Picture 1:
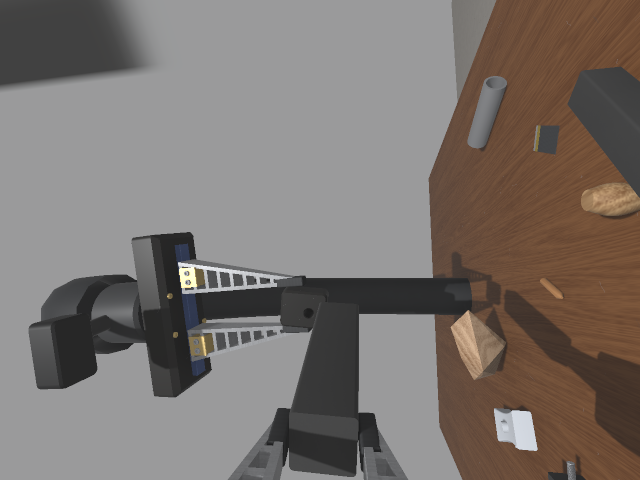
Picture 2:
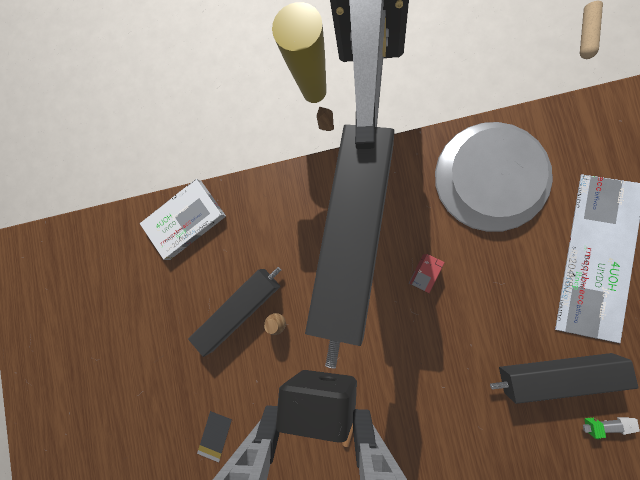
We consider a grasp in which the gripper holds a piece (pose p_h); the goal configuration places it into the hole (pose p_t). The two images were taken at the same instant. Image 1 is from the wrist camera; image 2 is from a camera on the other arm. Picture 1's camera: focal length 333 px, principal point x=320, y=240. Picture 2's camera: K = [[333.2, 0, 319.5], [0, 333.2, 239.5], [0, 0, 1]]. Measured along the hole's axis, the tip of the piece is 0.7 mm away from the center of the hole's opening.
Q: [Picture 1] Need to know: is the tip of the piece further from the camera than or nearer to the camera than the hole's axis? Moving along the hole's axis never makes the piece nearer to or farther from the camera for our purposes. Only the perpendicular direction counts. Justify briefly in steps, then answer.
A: Picture 1: leading end at x=339, y=312, hole at x=308, y=313
Picture 2: leading end at x=330, y=366, hole at x=327, y=378
Let g be the gap along the axis, d the offset away from picture 1's camera, and s the offset to the right in picture 1
s ≈ 23.0 mm
In picture 1 it looks -7.9 mm out along the axis: 0.32 g + 0.94 d - 0.13 s = -7.9
In picture 2 it looks 5.8 mm out along the axis: 0.98 g - 0.06 d + 0.21 s = 5.8
Solving: g = 0.7 mm, d = -5.4 mm
So: Nearer
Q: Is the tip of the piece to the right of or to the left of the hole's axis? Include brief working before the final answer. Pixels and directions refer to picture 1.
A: Leading end at x=339, y=312, hole at x=308, y=313
Gap along the axis ≈ 0.7 mm
Pushed straight in, it lands at x=339, y=312
Its miss has a component of 30.2 px to the right
Scale that way ≈ 1.31 px/mm
Offset = 30.2 / 1.31 = 23.1 mm
So: Right
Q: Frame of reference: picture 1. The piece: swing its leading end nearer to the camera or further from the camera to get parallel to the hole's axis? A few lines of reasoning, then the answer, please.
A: If it were straight, the piece would be seen about 18° from end-on
It's seen about 24° from end-on
Its tail end leans 24 - 18 = 6° further from the camera, so its leading end points nearer to the camera
So: Further
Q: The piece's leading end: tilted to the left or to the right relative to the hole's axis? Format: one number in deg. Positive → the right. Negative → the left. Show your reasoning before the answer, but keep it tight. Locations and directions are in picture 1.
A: Leading end at x=339, y=312
50 mm back along its center line: x=335, y=346
If it were straight, that would be at x=339, y=337
The difference has a component of 2.0 px to the left
At about 1.65 px/mm, that's 2.0 / 1.65 = 1.2 mm
Its tail end leans asin(1.2 / 50) = 1° that way, so its leading end points to the right
So: 1
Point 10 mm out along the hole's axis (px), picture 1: x=307, y=317
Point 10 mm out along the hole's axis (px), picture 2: x=329, y=355
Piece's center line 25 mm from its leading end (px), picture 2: x=338, y=318
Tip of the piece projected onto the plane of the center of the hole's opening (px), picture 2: x=330, y=368
